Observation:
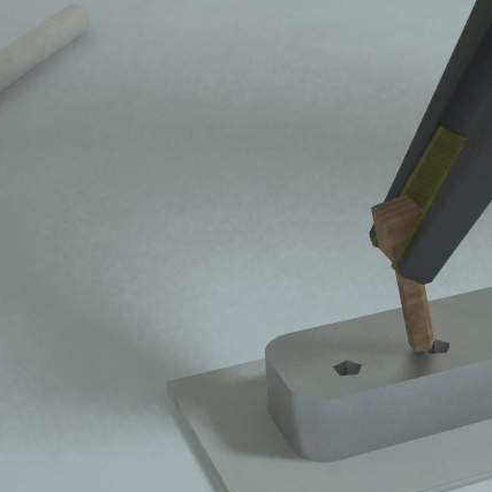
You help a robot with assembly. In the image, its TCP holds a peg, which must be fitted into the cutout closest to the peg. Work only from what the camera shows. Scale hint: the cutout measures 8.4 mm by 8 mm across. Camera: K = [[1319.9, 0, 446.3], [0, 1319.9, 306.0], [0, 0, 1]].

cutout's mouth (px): (436, 346)
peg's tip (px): (422, 345)
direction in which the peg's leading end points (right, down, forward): [0.13, 0.80, 0.58]
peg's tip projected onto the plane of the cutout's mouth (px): (422, 350)
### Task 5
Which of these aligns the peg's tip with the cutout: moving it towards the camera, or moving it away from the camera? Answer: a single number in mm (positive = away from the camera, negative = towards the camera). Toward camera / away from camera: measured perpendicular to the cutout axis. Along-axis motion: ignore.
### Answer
2.0
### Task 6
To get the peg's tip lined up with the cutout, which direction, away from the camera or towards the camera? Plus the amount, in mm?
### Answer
2.0 mm away
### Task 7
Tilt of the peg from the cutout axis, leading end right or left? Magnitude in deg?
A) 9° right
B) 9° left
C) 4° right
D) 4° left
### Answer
A
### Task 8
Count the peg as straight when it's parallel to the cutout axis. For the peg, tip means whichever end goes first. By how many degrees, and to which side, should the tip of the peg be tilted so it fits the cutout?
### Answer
9° to the left
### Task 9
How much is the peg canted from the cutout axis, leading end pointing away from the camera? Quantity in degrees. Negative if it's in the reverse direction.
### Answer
6
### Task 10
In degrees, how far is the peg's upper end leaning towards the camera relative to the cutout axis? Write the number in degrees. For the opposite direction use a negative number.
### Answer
6
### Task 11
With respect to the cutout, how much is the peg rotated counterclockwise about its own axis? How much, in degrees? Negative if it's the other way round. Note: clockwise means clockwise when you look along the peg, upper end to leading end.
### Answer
-1
